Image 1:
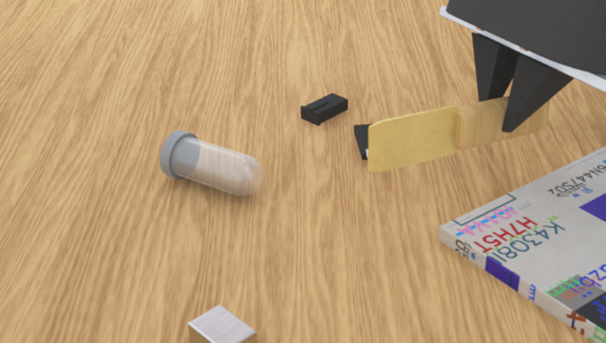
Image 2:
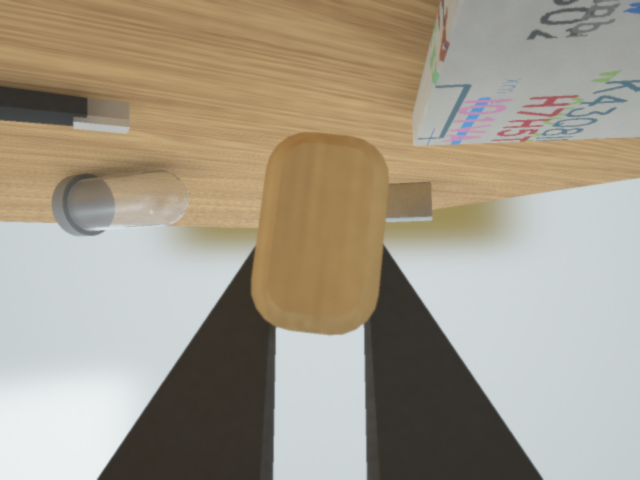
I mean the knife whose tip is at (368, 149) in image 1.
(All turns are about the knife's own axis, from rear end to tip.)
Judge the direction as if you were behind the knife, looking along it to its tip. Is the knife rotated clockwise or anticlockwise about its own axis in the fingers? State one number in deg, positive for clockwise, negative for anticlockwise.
6
